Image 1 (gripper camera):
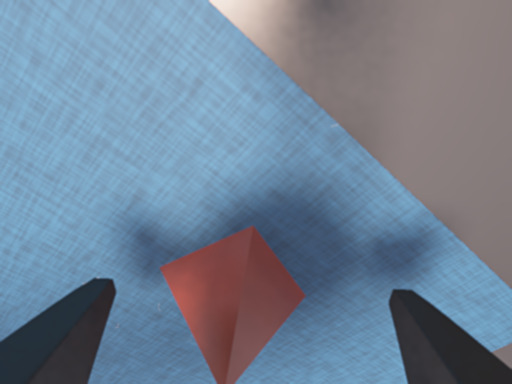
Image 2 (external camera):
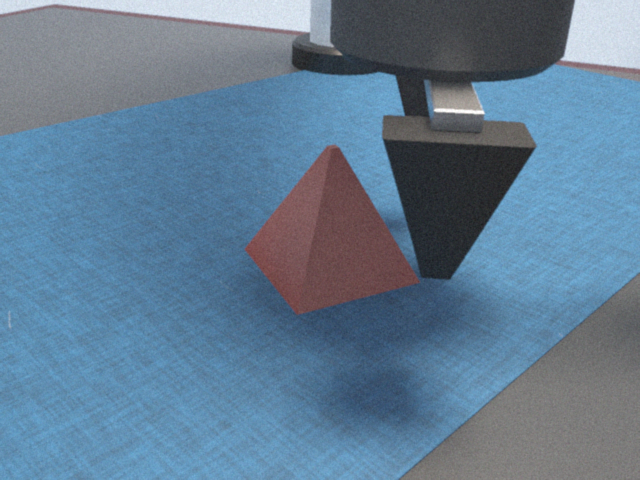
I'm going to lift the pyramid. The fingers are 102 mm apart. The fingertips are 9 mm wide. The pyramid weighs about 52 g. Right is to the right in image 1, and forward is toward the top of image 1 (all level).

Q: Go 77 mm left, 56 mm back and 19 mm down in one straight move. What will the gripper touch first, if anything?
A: The pyramid
